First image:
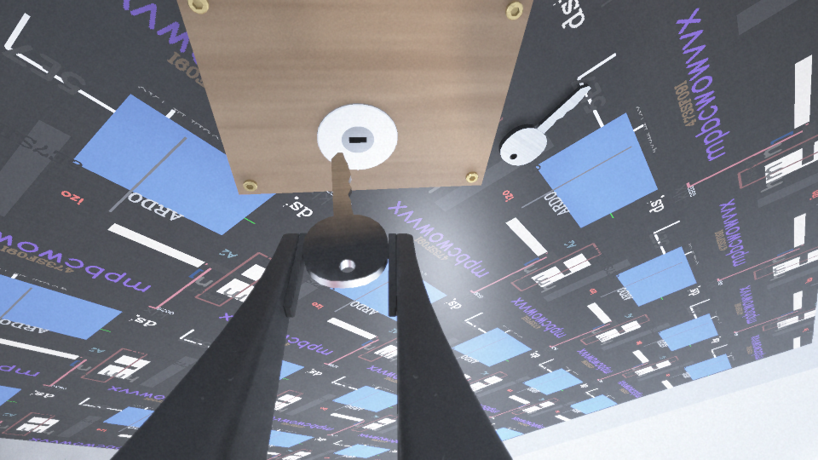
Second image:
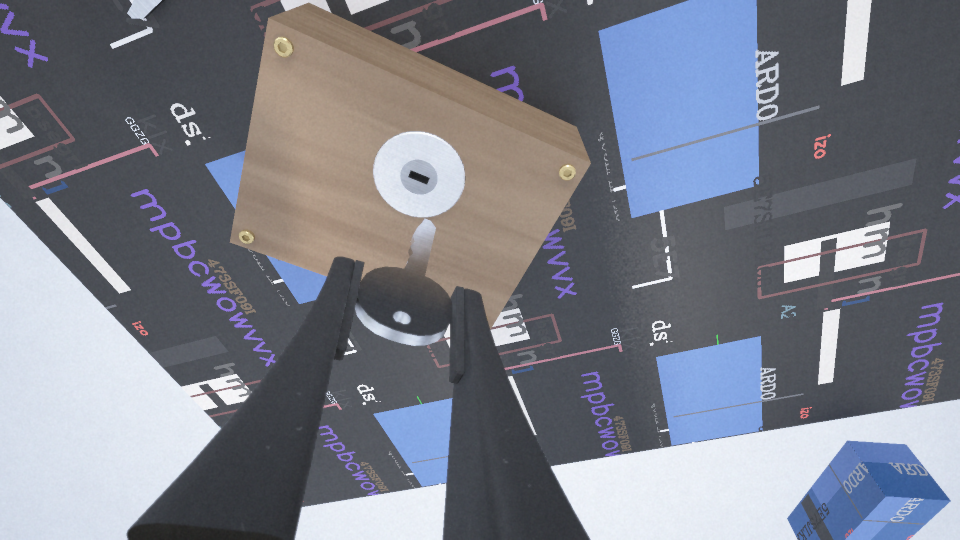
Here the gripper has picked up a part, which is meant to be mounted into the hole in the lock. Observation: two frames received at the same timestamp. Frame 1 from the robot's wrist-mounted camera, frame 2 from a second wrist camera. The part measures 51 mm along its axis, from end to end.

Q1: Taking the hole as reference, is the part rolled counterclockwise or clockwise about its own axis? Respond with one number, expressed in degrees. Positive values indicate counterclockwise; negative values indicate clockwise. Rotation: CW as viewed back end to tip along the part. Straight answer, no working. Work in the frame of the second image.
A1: 2
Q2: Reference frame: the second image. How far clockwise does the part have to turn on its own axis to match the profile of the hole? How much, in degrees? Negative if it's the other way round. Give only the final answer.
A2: 2
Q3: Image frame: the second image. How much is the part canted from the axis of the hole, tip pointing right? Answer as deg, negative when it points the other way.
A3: 1
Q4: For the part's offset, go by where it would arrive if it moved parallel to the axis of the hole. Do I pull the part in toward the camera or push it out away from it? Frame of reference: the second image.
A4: Pull it in toward the camera, 6 mm.
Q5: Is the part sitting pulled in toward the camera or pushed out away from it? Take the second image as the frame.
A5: Pushed out away from the camera, 6 mm.
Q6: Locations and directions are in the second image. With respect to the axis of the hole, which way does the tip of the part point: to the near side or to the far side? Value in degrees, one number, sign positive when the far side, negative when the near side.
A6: 0
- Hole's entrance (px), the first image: (357, 139)
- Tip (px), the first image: (340, 155)
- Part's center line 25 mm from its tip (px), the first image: (343, 209)
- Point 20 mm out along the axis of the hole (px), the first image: (361, 176)
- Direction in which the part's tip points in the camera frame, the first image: [-0.15, -0.76, 0.64]
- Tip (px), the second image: (426, 222)
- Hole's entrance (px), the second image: (418, 177)
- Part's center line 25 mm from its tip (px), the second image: (414, 268)
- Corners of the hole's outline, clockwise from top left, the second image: (410, 170), (429, 177), (427, 184), (408, 177)
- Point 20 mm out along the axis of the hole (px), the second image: (409, 206)
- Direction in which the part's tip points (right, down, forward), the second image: [0.04, -0.56, 0.83]
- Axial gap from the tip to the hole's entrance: 15 mm
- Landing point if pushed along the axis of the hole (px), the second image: (432, 199)
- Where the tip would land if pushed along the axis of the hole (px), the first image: (338, 127)
